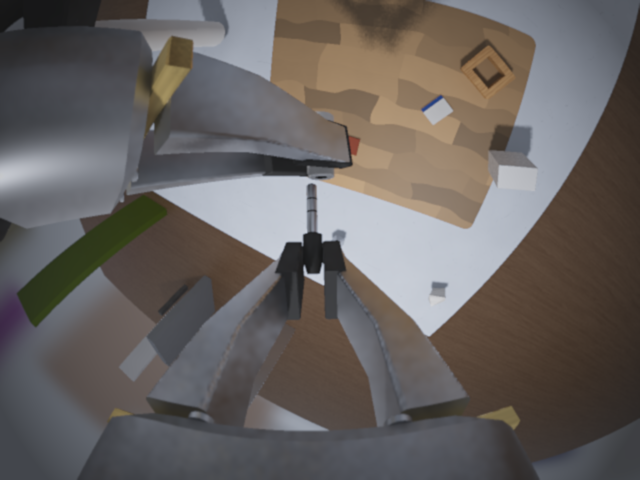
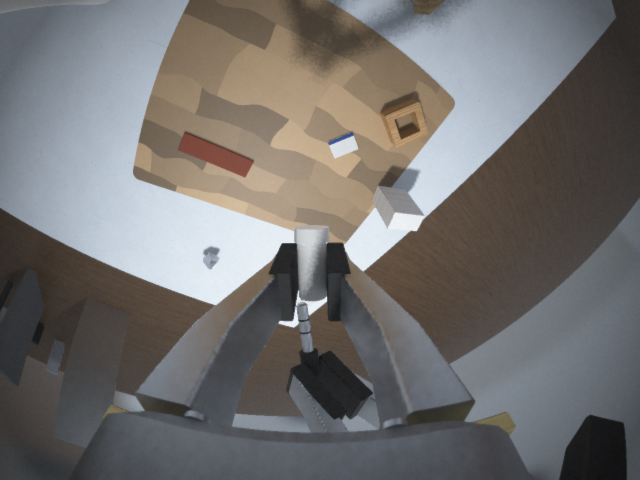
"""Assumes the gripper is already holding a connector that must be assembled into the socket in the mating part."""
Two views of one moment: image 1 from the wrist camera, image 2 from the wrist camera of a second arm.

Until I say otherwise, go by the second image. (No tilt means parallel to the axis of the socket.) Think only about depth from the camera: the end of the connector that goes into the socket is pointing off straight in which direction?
Away from the camera
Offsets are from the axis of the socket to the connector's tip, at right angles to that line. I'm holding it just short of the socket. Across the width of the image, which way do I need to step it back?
To the right.
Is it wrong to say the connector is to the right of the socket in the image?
Yes
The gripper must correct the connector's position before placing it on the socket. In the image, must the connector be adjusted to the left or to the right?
To the right
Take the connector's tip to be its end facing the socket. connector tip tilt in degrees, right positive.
-5
